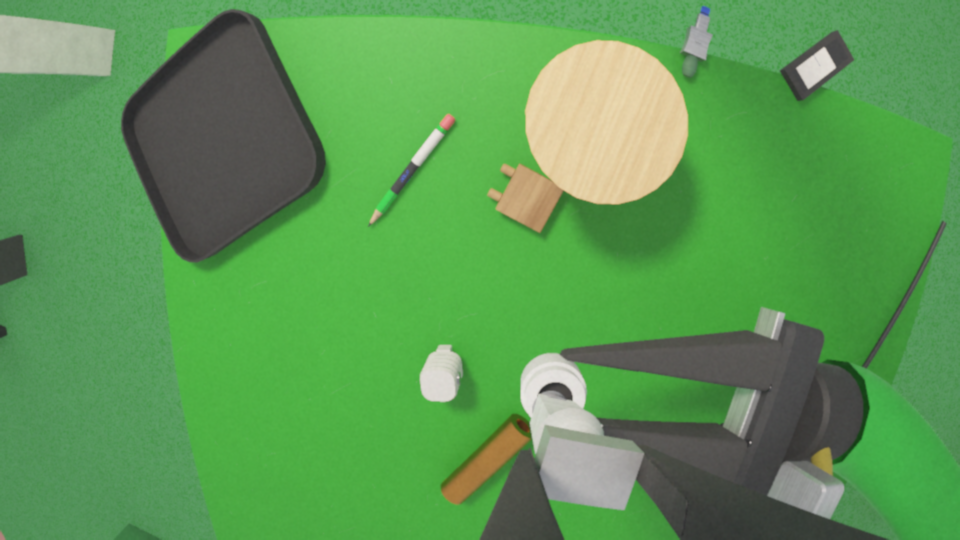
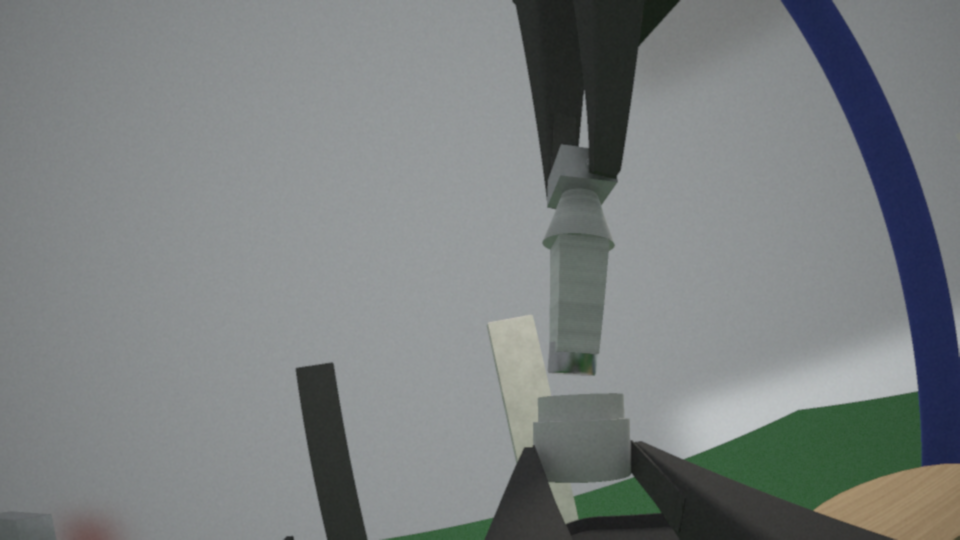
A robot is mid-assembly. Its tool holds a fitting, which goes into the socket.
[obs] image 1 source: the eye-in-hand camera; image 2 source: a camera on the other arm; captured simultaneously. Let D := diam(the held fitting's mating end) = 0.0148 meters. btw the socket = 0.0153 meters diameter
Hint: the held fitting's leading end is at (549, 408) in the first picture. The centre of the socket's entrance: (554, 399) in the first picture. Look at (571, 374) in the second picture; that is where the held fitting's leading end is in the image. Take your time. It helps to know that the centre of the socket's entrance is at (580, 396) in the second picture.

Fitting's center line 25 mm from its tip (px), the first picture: (560, 427)
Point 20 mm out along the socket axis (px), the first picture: (558, 416)
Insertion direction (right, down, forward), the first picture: [0.08, -0.06, 1.00]
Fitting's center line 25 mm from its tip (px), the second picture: (576, 293)
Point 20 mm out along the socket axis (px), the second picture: (578, 330)
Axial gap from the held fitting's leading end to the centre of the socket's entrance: 0.68 cm
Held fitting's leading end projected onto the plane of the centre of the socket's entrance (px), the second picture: (572, 397)
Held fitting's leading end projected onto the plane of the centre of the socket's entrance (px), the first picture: (548, 402)
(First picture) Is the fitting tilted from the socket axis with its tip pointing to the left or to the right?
Left
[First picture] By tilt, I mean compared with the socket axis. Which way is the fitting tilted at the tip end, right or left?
Left
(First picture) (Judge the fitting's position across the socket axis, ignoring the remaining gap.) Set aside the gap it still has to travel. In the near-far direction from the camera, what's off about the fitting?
It's too far from the camera.
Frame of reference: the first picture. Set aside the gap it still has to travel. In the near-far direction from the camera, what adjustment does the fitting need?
Move it nearer the camera.
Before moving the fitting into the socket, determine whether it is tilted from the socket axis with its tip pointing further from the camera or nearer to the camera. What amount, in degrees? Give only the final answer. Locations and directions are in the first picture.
2° further
